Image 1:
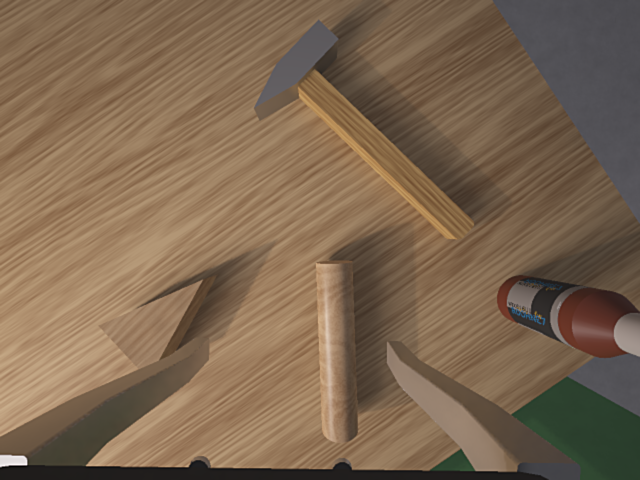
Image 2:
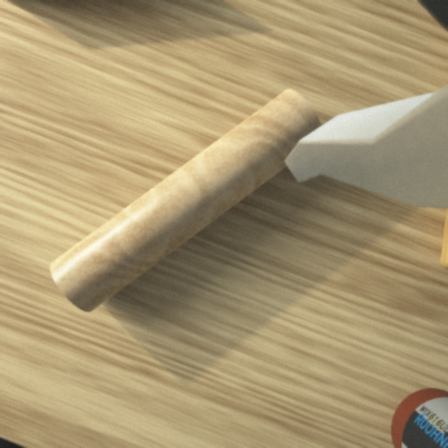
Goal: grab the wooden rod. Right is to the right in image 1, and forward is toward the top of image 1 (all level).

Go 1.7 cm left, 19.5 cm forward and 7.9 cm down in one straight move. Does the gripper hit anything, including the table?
No
